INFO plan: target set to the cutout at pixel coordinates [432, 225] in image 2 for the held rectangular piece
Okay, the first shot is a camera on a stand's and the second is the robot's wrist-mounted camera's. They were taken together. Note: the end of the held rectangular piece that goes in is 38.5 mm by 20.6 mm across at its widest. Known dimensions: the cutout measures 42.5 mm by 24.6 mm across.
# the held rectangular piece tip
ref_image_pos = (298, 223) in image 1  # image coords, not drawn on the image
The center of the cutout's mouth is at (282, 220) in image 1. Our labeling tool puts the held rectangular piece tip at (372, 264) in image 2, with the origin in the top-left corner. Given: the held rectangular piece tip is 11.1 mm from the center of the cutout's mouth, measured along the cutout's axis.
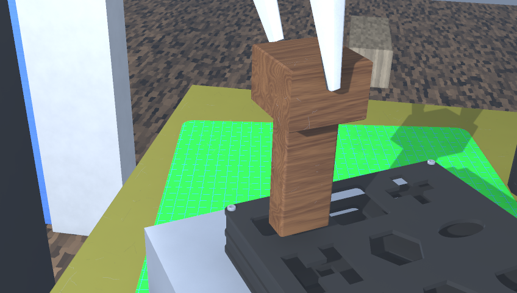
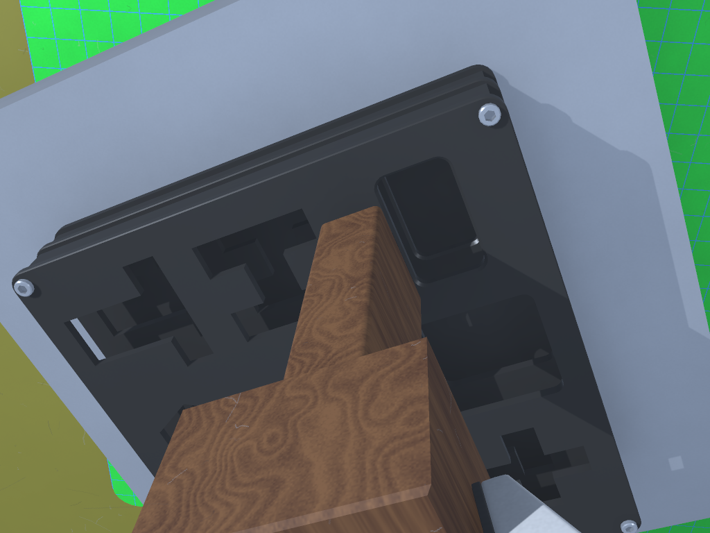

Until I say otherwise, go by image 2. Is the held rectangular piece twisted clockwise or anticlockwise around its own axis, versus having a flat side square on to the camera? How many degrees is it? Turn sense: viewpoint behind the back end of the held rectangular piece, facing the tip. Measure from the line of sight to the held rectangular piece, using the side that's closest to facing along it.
Anticlockwise, 27.2 degrees
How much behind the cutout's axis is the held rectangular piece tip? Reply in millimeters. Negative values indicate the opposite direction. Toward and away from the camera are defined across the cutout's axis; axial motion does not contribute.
+9
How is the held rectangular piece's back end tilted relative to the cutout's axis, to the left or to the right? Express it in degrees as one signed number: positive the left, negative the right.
-0.2
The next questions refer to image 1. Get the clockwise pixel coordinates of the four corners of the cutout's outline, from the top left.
(249, 217), (300, 205), (315, 223), (263, 236)
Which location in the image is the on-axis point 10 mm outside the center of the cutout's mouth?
(283, 209)
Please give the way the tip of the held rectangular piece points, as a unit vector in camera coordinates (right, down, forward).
[-0.03, 0.89, 0.46]
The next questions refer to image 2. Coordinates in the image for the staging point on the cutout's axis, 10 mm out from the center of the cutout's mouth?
(432, 239)
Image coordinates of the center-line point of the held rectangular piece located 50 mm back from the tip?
(362, 359)
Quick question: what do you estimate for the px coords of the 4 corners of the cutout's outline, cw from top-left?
(373, 182), (446, 155), (487, 266), (419, 287)
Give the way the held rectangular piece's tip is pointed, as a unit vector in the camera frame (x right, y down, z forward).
[0.06, -0.50, 0.87]
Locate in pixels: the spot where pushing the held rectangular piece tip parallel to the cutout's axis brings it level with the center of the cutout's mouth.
(373, 248)
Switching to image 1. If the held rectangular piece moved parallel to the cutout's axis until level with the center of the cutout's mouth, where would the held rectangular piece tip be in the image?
(297, 236)
